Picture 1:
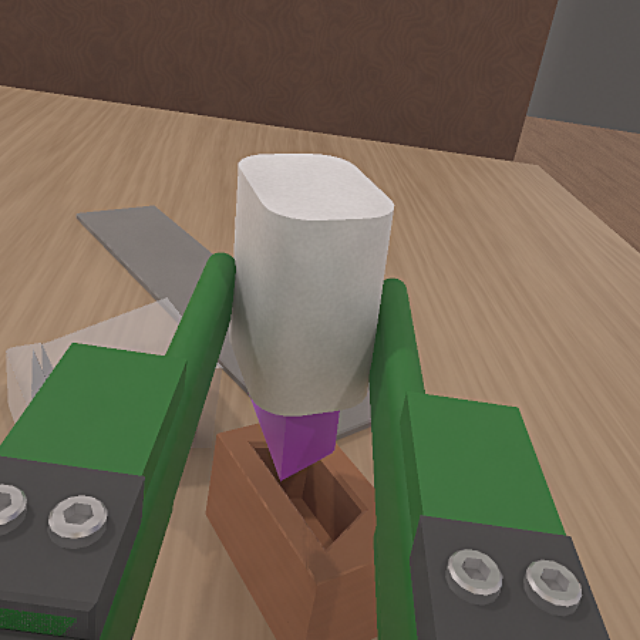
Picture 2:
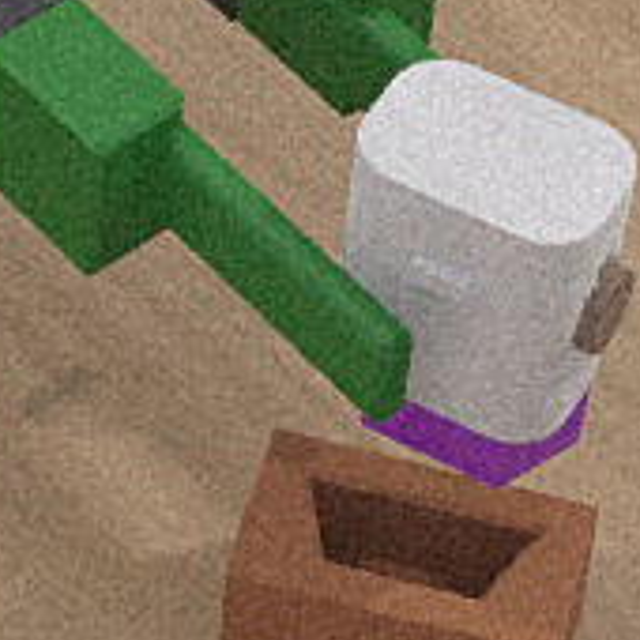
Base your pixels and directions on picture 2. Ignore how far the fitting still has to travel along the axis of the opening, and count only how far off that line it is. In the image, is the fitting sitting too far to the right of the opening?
Yes
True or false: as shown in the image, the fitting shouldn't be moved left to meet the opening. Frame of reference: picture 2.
False
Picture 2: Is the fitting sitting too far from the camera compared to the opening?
Yes
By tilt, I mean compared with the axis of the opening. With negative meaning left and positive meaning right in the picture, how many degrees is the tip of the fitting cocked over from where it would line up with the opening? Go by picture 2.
-2°
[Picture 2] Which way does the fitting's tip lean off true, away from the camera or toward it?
Toward
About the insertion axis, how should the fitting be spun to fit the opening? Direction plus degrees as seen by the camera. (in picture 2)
CCW 14°
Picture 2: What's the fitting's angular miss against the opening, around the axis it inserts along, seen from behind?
14 degrees clockwise
